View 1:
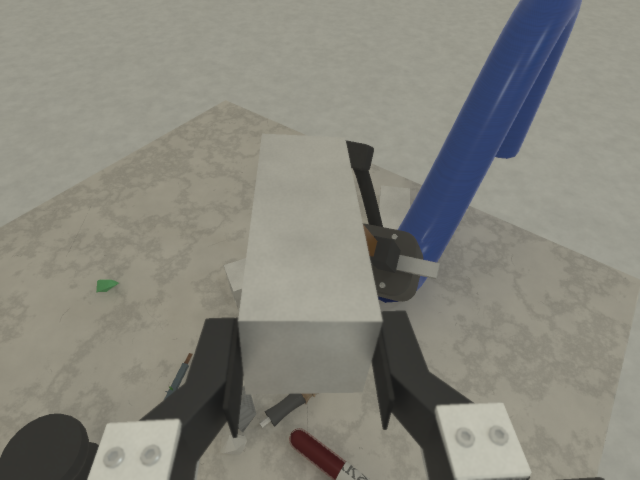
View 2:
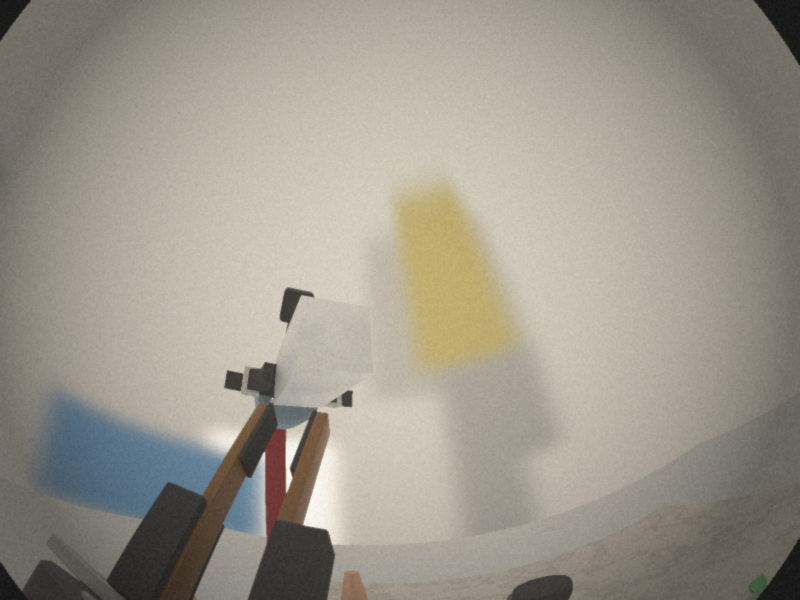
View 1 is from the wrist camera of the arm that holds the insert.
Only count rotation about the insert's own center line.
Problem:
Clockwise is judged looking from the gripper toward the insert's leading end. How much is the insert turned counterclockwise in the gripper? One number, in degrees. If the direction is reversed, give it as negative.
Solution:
-4
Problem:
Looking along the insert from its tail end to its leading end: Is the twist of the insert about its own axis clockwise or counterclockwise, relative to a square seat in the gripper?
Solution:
Clockwise
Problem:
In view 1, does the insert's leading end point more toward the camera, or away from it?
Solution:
Away
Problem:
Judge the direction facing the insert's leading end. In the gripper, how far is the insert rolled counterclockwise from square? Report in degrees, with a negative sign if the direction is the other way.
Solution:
4
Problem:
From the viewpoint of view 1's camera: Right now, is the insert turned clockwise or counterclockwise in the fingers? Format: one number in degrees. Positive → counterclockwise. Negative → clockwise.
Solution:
-4
